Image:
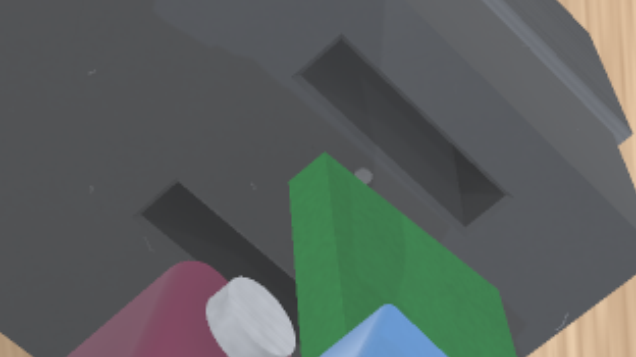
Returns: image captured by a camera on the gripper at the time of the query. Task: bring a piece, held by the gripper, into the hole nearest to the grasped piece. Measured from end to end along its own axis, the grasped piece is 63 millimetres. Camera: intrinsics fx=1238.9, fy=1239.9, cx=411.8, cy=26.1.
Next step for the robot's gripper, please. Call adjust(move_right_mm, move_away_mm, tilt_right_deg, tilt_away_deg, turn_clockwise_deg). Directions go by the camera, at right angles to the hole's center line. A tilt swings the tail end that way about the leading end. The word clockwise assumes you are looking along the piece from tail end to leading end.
adjust(1.6, -1.3, -4, -7, 0)

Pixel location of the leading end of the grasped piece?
[397, 236]

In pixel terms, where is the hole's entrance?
[405, 139]

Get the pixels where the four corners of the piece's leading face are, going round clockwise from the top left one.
[288, 180], [324, 150], [498, 288], [463, 314]

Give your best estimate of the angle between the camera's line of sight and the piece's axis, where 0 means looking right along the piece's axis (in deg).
40.4°

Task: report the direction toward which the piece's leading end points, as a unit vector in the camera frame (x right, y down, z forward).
[-0.13, -0.50, 0.86]

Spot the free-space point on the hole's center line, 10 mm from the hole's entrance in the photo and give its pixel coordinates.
[409, 185]

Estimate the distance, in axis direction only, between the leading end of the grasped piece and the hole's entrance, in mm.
17.3 mm

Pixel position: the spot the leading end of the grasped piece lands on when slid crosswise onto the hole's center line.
[413, 224]

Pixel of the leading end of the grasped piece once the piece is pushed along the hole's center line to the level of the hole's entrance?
[392, 150]
